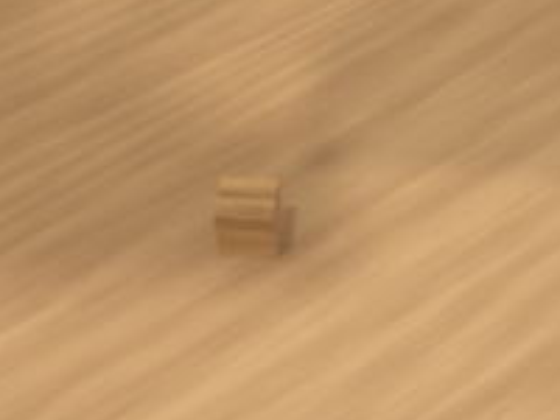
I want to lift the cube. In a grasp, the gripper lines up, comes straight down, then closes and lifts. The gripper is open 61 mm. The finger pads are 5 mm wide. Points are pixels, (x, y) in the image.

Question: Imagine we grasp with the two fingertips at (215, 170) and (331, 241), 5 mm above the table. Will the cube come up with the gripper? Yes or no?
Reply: No
